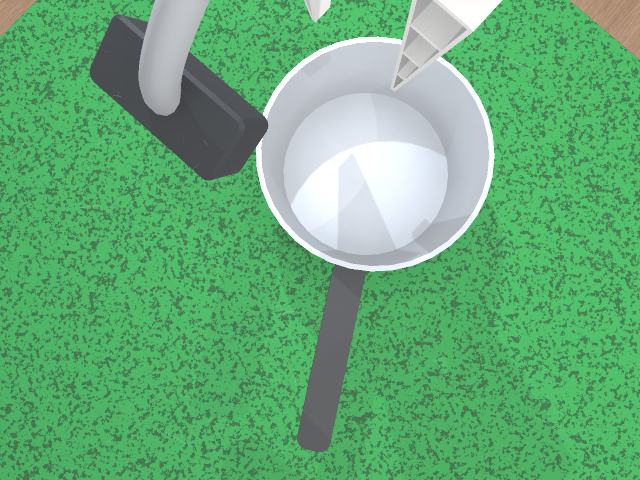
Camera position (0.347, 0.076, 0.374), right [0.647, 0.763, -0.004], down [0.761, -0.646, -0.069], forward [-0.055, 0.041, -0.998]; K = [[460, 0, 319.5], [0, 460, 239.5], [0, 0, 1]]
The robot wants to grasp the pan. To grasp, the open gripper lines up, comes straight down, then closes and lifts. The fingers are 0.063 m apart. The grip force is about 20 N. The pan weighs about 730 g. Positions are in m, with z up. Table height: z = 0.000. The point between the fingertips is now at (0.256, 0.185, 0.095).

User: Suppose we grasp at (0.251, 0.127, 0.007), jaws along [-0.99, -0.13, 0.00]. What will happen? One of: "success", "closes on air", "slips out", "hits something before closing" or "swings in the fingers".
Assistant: swings in the fingers
